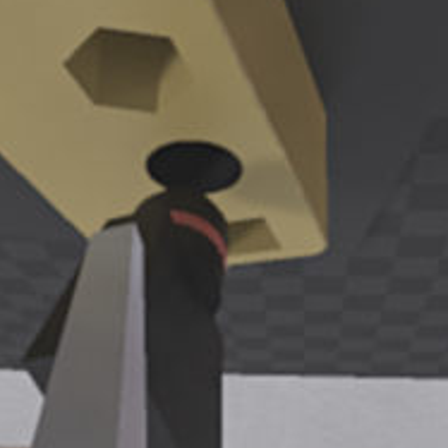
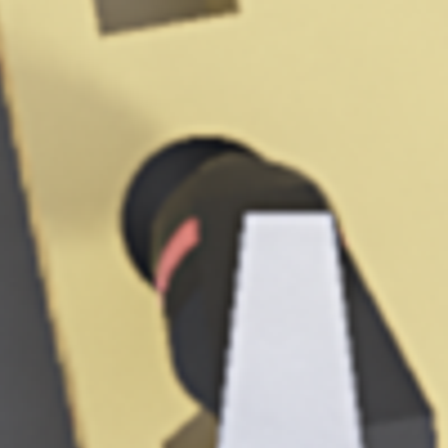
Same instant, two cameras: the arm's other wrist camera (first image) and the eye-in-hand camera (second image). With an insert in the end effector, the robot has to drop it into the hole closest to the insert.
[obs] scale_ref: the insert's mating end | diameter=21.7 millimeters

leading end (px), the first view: (184, 210)
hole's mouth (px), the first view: (193, 168)
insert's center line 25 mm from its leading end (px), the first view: (168, 281)
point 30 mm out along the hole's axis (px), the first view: (185, 291)
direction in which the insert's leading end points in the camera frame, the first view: [0.15, -0.63, 0.76]
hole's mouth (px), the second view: (206, 221)
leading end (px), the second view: (236, 202)
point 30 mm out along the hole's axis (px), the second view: (250, 251)
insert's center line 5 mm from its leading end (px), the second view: (242, 224)
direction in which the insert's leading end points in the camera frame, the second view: [-0.17, -0.60, 0.78]
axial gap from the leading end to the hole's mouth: 8.8 mm
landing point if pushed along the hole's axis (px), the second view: (224, 196)
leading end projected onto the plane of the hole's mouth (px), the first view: (186, 177)
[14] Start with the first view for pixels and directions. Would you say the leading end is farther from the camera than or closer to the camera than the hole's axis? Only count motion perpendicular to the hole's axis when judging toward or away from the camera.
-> farther
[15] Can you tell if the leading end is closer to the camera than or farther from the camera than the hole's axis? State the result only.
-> farther
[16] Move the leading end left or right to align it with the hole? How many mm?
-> 1.4 mm right
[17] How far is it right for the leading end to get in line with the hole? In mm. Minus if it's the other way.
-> 1.4
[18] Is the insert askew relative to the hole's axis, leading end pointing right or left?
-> right
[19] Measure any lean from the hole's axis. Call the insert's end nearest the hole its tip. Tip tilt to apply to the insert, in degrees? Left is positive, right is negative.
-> +5°
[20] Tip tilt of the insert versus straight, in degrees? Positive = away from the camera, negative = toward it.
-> +26°
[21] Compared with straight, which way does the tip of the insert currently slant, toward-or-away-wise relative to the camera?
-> Away from the camera
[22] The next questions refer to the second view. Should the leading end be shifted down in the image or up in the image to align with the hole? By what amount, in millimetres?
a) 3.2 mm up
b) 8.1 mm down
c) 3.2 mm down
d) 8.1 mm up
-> c
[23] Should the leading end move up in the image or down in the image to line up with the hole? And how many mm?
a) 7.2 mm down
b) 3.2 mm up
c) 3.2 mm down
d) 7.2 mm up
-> c
